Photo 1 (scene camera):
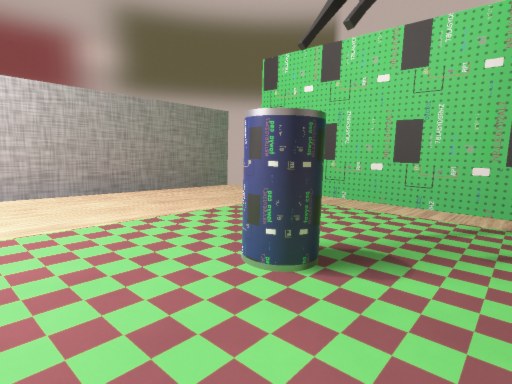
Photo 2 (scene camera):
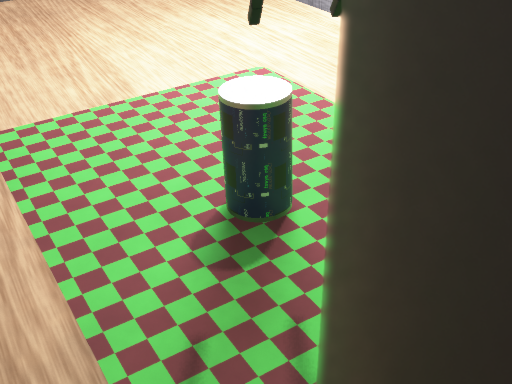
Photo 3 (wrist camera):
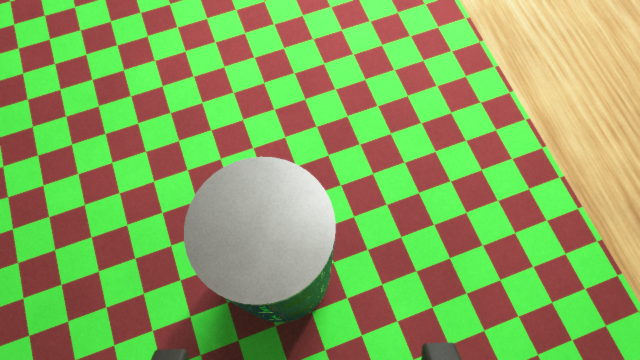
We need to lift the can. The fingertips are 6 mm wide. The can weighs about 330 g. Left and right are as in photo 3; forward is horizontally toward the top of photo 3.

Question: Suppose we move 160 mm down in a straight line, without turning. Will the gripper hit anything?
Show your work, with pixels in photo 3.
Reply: Path of the gripper's tip: [305, 359] to [313, 355]
Height above the table: 198 mm to 38 mm
Nothing is in the way.
Answer: No
